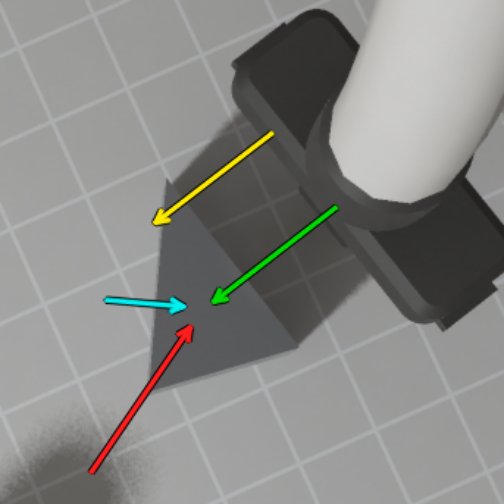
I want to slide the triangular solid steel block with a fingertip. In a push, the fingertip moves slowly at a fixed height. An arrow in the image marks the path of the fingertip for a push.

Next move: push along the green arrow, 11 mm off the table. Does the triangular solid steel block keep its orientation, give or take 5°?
Yes
